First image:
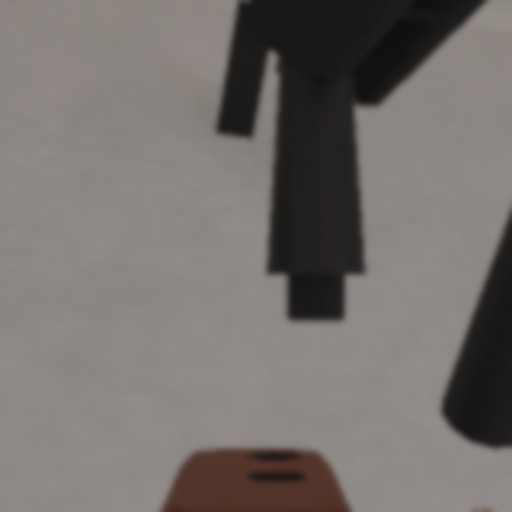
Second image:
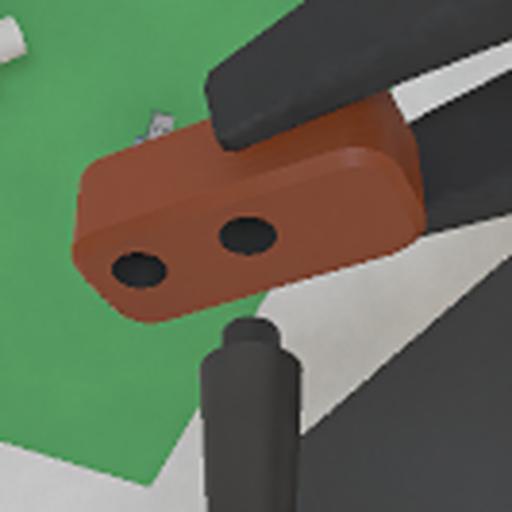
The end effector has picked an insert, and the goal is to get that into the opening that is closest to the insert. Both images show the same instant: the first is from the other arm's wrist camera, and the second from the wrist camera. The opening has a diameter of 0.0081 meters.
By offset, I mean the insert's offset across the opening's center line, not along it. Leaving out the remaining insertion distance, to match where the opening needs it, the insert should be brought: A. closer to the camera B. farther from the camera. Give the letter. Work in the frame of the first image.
B
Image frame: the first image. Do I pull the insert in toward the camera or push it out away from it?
Push it out away from the camera, 2.5 mm.
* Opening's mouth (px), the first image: (276, 476)
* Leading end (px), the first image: (315, 320)
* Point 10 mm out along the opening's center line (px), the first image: (276, 400)
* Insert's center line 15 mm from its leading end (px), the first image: (316, 201)
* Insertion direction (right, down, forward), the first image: [0.00, 0.99, 0.15]
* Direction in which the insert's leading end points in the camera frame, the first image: [0.00, 0.99, 0.15]
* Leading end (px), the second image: (250, 332)
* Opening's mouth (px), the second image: (247, 236)
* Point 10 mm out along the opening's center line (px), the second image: (247, 294)
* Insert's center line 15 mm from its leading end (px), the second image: (251, 438)
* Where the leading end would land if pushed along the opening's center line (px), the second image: (250, 209)
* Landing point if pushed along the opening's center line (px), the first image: (314, 480)
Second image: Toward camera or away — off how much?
5.5 mm toward the camera.
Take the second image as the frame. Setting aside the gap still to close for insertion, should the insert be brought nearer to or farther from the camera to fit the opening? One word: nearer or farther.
farther
